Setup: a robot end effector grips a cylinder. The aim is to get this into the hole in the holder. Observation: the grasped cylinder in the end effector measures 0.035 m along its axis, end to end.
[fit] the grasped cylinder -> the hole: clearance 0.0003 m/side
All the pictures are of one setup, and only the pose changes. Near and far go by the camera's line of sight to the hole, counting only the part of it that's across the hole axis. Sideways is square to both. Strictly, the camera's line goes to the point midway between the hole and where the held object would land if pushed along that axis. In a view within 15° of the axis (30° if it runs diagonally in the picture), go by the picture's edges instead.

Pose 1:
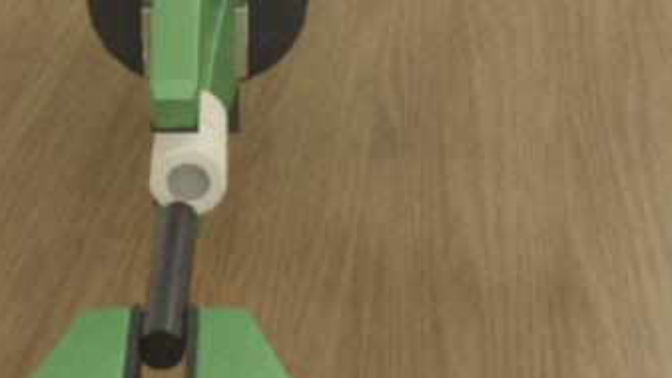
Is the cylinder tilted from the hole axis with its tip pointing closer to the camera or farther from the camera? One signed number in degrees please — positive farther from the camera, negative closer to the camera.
2

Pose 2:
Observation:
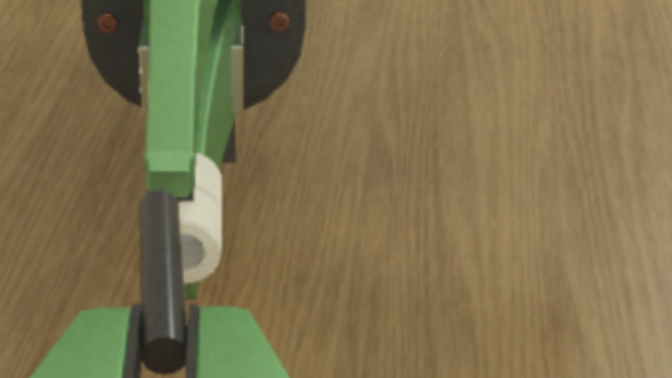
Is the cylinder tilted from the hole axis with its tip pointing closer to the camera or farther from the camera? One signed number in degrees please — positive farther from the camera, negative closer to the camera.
-1

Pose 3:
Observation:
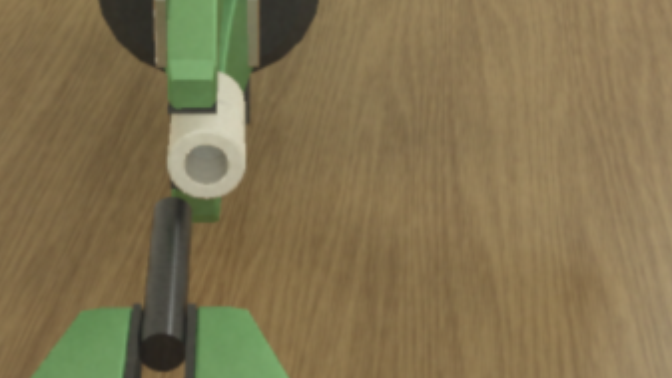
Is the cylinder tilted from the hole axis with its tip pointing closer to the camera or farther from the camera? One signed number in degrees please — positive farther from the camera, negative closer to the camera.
0

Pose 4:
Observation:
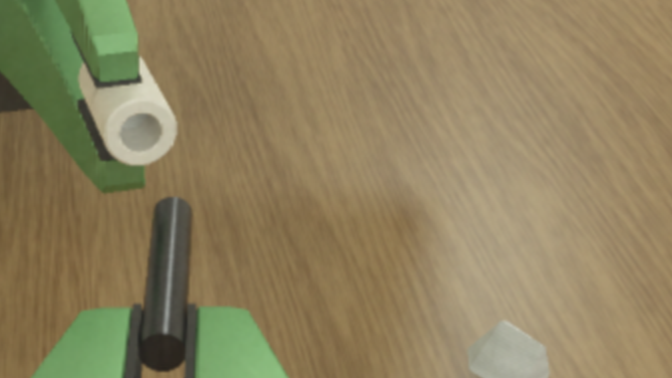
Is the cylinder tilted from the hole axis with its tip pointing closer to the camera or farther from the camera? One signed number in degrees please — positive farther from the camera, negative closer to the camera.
6
